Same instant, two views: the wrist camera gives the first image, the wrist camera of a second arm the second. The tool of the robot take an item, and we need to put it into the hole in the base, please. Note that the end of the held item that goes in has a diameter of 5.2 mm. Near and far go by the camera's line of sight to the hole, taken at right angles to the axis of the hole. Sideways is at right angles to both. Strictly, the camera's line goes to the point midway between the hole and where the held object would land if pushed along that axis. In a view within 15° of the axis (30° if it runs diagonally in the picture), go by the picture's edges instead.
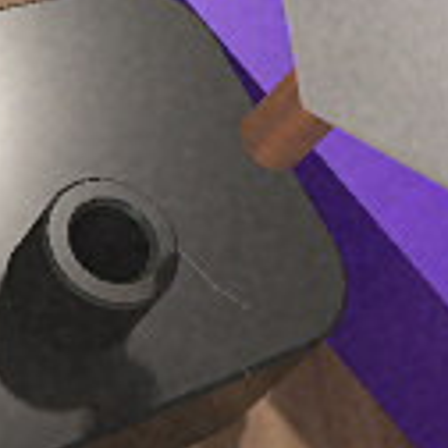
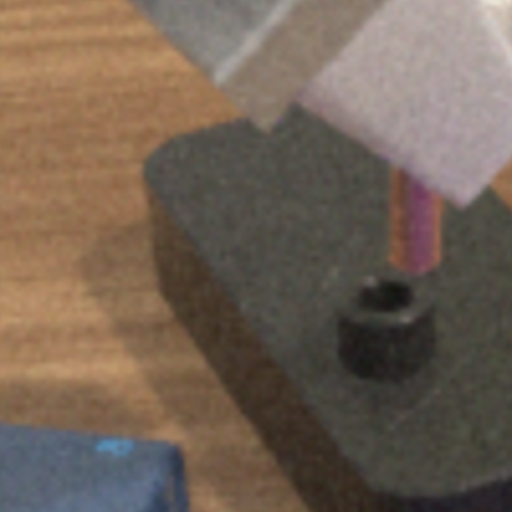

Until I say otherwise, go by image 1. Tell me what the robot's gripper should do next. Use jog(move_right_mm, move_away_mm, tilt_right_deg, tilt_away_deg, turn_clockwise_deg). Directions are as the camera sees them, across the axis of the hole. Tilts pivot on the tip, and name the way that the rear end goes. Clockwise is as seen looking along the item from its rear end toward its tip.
jog(-4.1, -8.1, -3, -7, 0)
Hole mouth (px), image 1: (113, 240)
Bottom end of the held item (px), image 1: (264, 147)
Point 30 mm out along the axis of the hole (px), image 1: (297, 15)
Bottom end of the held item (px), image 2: (414, 262)
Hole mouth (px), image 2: (384, 294)
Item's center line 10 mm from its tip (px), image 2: (417, 186)
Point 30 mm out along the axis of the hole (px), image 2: (371, 52)
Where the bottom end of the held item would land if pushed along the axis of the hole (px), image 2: (418, 336)
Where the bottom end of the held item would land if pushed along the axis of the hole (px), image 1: (209, 209)
